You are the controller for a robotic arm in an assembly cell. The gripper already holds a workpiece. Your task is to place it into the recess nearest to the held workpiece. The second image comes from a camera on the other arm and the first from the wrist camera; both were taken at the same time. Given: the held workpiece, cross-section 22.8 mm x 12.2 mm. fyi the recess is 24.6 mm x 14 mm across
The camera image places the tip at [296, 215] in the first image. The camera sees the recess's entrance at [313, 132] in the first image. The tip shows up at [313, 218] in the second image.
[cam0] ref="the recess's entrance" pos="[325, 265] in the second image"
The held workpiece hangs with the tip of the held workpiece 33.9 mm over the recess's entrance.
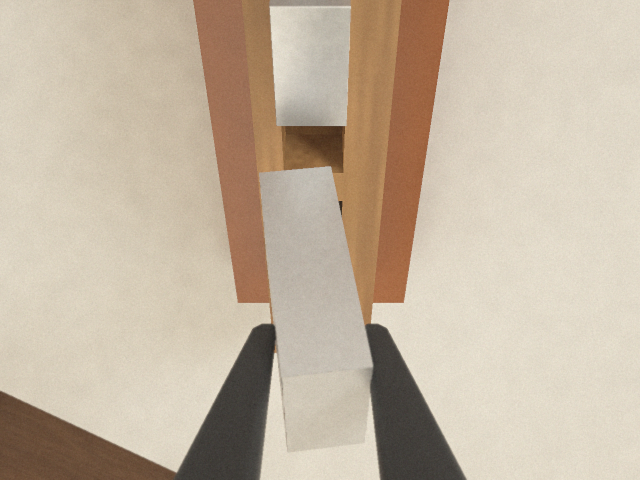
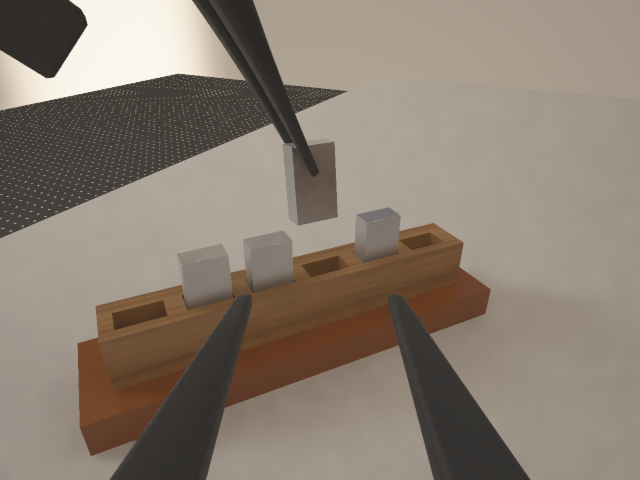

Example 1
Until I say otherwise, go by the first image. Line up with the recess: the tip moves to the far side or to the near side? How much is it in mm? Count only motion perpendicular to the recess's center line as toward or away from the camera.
8.6 mm to the far side
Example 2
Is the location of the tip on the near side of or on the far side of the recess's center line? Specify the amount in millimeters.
8.6 mm to the near side
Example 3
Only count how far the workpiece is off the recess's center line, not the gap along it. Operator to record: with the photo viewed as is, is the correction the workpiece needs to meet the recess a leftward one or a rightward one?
Rightward
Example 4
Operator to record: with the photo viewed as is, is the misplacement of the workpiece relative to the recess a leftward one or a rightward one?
Leftward
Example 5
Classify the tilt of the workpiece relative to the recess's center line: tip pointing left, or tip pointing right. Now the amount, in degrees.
8 degrees left
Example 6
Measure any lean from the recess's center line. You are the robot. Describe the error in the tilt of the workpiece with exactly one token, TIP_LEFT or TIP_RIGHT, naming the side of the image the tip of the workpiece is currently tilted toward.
TIP_LEFT
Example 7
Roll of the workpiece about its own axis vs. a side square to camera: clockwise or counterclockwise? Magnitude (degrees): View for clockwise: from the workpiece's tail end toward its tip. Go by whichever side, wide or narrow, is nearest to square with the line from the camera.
5 degrees clockwise
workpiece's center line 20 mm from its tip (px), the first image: [310, 304]
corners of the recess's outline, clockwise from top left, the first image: [279, 86], [346, 86], [343, 172], [283, 172]
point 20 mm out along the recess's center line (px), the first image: [312, 195]
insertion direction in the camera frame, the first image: [0.00, -0.75, 0.66]
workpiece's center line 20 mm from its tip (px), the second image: [310, 181]
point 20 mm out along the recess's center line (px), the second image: [325, 235]
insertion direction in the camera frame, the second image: [0.00, 0.87, 0.49]
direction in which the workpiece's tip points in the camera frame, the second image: [0.06, 0.92, 0.38]
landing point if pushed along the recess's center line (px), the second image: [313, 271]
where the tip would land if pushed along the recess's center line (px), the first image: [300, 100]
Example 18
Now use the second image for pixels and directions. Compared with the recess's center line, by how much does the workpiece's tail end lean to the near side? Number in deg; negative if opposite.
-7
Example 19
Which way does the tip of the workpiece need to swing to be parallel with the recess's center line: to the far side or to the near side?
far side
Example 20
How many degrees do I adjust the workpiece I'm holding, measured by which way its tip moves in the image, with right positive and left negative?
-3°
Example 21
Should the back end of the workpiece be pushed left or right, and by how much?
Right, 3°
